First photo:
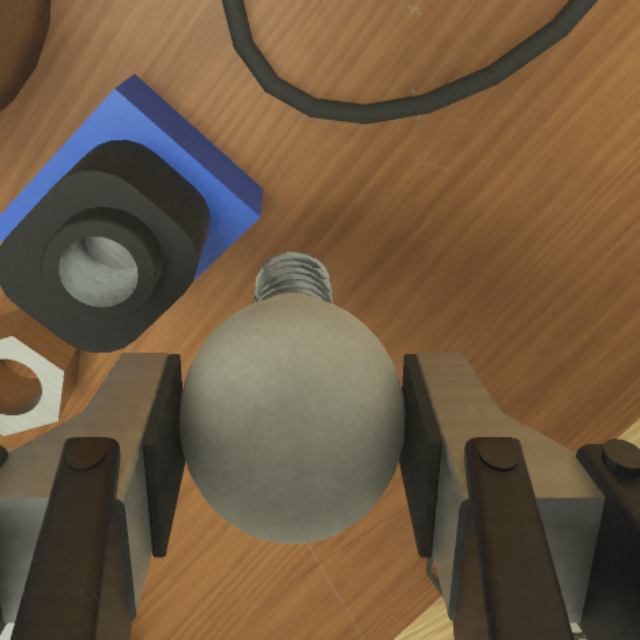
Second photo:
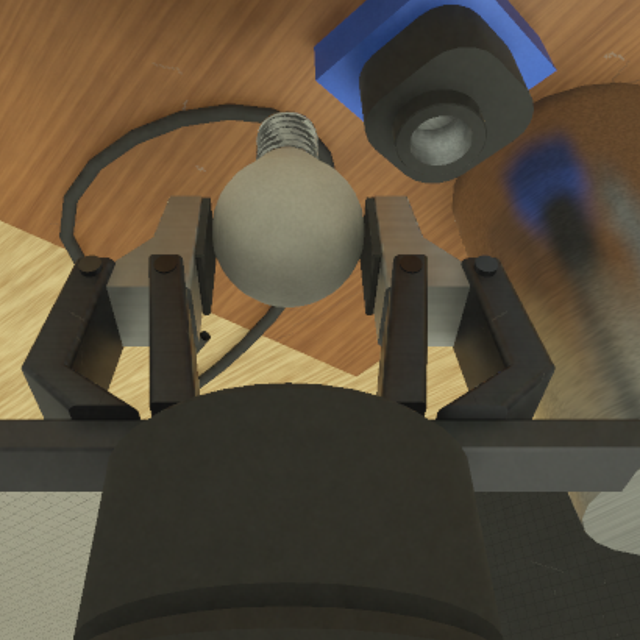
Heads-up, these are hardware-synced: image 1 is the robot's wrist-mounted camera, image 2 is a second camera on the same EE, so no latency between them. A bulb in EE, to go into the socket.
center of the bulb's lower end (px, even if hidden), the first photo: (293, 283)
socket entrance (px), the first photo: (98, 272)
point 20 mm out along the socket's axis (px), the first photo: (66, 325)
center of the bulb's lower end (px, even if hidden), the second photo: (287, 134)
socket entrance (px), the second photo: (440, 141)
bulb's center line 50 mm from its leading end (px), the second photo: (288, 266)
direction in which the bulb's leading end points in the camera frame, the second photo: [-0.01, -0.67, 0.74]
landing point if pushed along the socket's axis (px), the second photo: (287, 134)
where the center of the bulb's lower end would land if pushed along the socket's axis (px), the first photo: (293, 282)
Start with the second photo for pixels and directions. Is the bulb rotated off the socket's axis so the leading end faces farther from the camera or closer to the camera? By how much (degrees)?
farther, 1°
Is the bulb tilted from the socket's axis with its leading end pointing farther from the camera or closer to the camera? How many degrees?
farther, 1°
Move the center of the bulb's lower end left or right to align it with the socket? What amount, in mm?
right, 41.9 mm
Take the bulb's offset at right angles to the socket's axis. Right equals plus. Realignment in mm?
41.9 mm
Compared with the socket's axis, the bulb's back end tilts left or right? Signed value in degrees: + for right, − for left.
1
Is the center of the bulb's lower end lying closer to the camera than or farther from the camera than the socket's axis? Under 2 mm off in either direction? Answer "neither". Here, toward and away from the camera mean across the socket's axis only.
closer
